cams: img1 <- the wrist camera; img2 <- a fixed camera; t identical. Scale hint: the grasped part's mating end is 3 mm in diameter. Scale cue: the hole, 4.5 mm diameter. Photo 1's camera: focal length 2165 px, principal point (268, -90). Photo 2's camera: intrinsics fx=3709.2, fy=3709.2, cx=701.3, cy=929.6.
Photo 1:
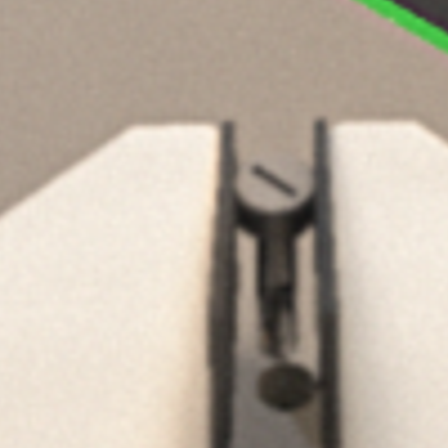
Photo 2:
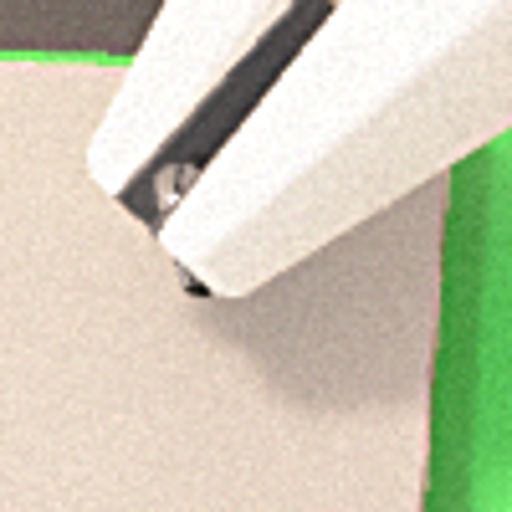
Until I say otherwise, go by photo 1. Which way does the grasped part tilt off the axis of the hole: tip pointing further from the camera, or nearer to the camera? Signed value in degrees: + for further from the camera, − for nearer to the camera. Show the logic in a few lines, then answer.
Tip at (278, 344)
10 mm back along its center line: (276, 249)
If it were straight, that would be at (276, 247)
The difference has a component of 1.9 px nearer to the camera
At about 10.93 px/mm, that's 1.9 / 10.93 = 0.2 mm
Its back end leans asin(0.2 / 10) = 1° that way, so its tip points further from the camera
Answer: 1

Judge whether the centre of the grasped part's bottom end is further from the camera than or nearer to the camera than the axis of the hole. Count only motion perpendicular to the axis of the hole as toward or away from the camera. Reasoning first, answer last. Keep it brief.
Photo 1: tip at (278, 344), hole at (286, 386)
Photo 2: tip at (189, 278), hole at (200, 282)
Let g be the gap along the axis, d the offset away from photo 1's camera, and s the offset to the right in photo 1
s ≈ -0.5 mm
In photo 1 it looks 2.9 mm out along the axis: 0.63 g + 0.77 d = 2.9
In photo 2 it looks 0.6 mm out along the axis: 0.64 g - 0.42 d + 0.65 s = 0.6
Solving: g = 2.5 mm, d = 1.7 mm
Answer: Further

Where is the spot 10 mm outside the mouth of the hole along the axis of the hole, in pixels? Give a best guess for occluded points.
(284, 291)

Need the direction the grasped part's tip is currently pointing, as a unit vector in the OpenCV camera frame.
[0.02, 0.77, 0.63]

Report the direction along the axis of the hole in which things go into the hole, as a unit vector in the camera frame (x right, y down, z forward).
[0.02, 0.78, 0.62]

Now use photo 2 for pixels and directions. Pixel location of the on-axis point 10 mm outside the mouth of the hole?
(192, 225)

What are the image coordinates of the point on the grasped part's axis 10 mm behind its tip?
(183, 220)

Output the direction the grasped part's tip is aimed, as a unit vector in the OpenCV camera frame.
[-0.05, 0.50, 0.86]

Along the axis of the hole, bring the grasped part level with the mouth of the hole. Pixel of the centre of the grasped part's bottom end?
(191, 292)

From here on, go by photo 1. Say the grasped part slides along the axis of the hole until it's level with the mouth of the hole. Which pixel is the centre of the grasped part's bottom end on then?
(278, 367)

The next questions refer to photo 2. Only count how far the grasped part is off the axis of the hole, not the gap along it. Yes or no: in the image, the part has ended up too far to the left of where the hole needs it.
Yes
